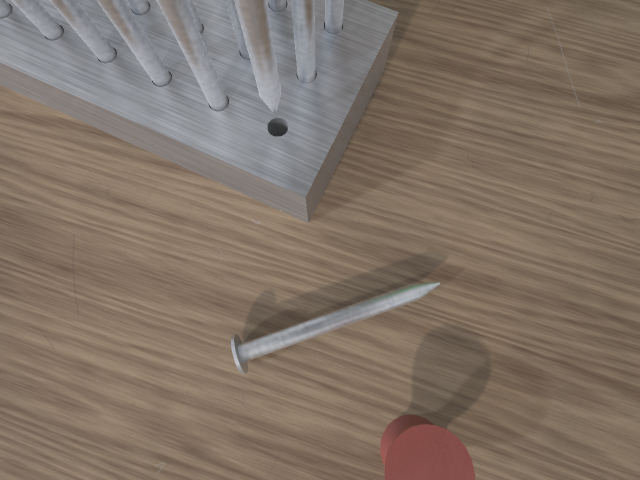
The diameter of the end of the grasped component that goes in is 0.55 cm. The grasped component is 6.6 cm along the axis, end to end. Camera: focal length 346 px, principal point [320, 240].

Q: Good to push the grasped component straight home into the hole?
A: Yes. It's lined up and straight, so guide it straight in.
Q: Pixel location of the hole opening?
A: [277, 127]
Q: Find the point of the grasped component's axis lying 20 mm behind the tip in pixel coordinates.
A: [262, 57]
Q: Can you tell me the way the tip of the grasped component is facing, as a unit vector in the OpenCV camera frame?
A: [0.00, 0.23, 0.97]
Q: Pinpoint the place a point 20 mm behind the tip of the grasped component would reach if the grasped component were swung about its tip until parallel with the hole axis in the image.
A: [262, 56]
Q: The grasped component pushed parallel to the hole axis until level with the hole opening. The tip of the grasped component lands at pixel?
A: [277, 126]
